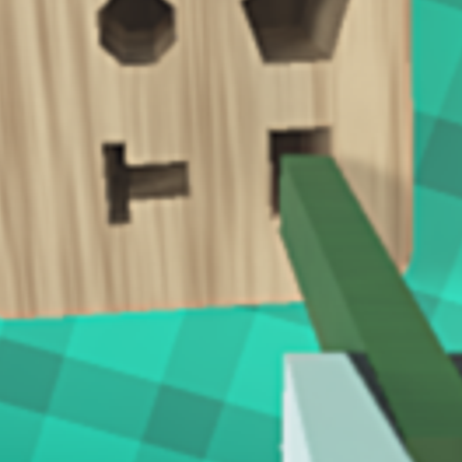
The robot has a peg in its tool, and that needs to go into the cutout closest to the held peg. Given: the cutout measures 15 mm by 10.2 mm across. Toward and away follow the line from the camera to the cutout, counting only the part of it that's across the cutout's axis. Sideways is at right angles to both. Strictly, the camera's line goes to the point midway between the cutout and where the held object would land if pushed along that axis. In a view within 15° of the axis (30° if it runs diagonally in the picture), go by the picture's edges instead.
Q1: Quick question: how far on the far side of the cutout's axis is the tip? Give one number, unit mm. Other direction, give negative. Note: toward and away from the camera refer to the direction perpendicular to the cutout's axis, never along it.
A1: 1.9
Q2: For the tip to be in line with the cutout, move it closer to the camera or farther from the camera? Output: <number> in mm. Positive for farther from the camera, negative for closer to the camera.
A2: -1.9
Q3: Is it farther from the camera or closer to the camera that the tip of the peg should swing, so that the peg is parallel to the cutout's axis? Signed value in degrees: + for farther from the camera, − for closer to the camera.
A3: 3
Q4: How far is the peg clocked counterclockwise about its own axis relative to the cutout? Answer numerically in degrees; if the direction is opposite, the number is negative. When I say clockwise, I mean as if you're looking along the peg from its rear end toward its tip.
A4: -4
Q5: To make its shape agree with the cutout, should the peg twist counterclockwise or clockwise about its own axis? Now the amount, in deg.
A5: 4 degrees counterclockwise
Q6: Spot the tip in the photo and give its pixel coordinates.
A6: (305, 195)
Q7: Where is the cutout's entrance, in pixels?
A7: (301, 172)
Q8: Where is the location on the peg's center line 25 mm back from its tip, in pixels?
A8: (328, 246)
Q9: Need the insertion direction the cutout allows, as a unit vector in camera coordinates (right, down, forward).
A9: [0.00, -0.28, 0.96]
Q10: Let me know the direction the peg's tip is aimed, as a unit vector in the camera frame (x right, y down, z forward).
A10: [-0.02, -0.32, 0.95]
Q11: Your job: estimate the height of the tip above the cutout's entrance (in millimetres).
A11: 7.3
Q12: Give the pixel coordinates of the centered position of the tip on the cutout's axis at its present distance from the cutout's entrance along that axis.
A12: (306, 182)
